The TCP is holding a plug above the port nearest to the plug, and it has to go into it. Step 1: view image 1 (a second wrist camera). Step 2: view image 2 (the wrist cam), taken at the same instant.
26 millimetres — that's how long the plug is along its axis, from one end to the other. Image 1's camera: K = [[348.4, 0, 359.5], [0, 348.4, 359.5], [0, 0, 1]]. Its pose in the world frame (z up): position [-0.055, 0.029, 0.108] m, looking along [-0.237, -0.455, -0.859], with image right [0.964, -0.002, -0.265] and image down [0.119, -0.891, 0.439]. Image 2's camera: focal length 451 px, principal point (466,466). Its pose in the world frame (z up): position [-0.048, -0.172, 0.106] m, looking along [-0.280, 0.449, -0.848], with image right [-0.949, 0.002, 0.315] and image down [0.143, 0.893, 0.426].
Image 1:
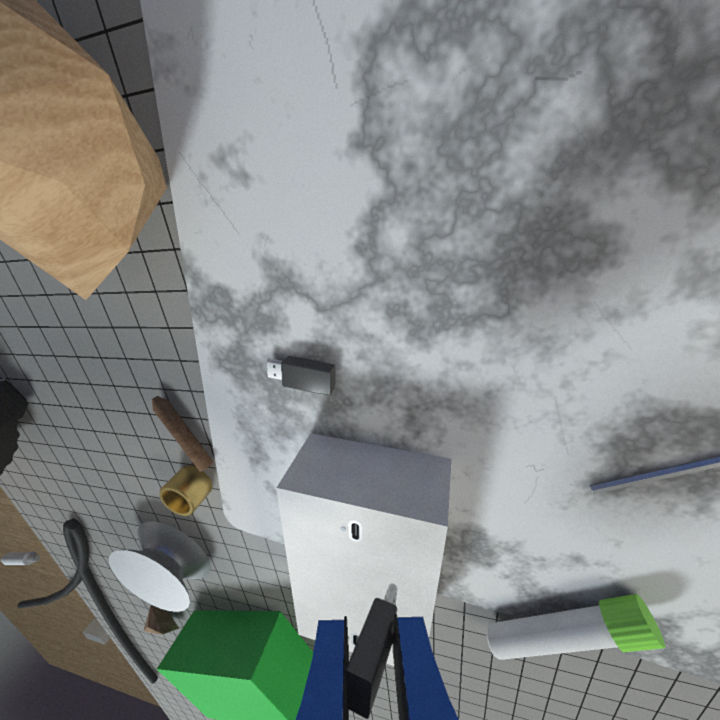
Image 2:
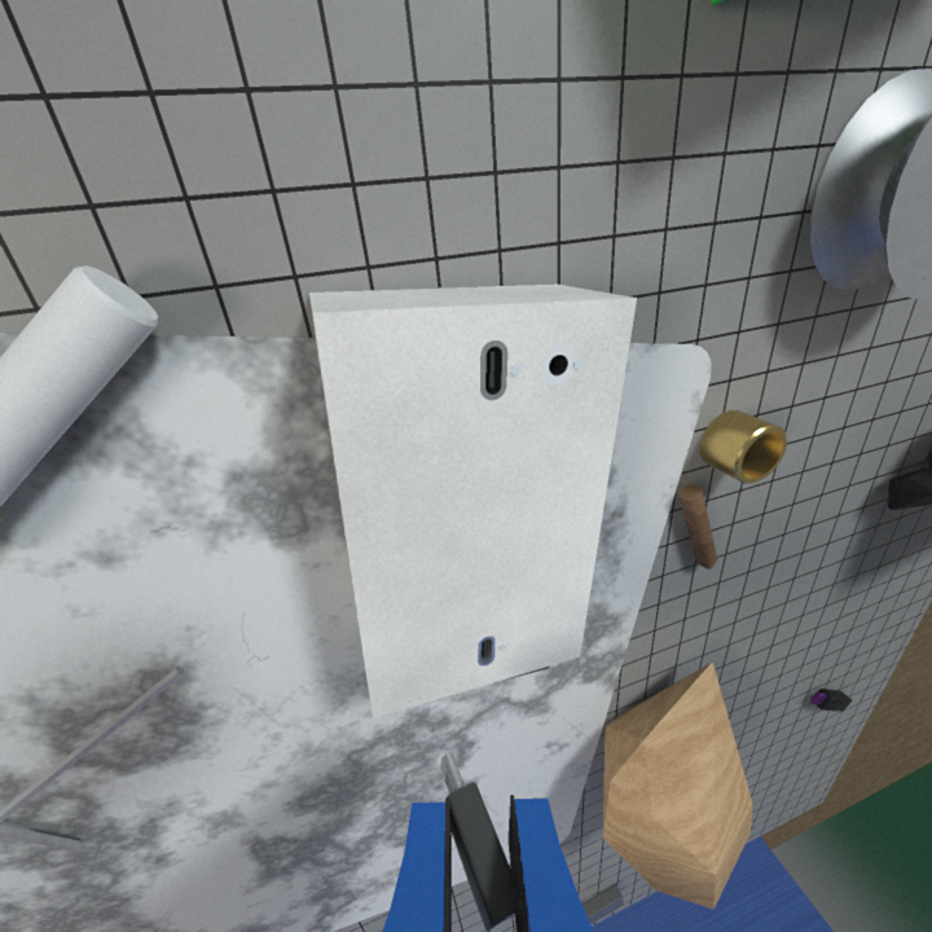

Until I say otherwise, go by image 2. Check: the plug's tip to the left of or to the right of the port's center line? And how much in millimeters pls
Left, 17 mm

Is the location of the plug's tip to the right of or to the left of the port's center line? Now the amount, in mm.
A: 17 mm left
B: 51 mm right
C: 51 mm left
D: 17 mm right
A

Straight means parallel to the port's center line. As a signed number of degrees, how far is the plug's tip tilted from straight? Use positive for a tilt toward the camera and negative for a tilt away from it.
+15°

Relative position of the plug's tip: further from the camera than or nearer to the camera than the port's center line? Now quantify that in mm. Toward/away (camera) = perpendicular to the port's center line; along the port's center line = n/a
Further, 1 mm

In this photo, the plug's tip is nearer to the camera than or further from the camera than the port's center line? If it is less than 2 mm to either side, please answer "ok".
ok
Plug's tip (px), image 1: (392,595)
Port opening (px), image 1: (355,531)
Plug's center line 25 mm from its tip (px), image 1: (359,688)
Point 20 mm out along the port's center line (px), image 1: (336,589)
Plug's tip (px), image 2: (445,759)
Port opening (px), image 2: (486,651)
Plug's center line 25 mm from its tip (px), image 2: (501,909)
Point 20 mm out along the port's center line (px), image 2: (519,722)
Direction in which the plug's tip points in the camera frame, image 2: [-0.42, -0.61, 0.68]
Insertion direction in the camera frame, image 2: [-0.31, -0.43, 0.85]
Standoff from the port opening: 20 mm
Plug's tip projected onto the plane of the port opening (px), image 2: (423,681)
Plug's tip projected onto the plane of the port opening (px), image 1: (403,533)
